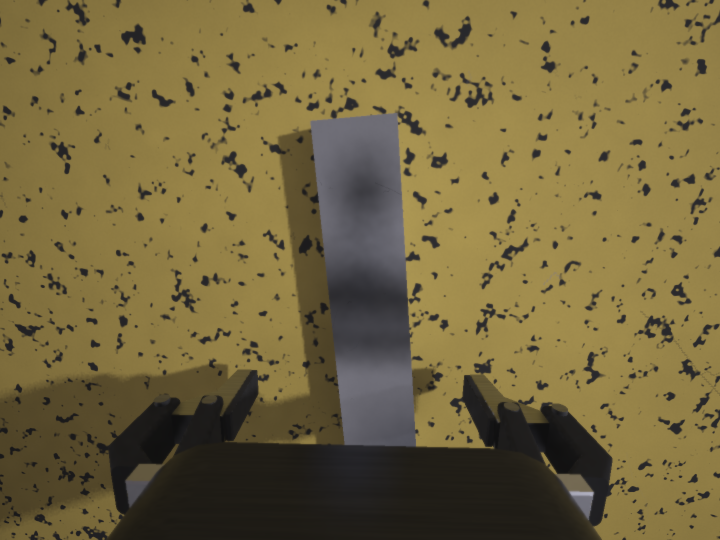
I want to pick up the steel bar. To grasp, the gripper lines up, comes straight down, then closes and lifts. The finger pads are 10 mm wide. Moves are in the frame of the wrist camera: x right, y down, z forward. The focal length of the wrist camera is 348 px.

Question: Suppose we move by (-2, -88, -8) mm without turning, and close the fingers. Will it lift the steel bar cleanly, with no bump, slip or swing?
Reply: No

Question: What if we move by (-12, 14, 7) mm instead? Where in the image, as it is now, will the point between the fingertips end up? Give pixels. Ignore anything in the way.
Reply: (331, 412)
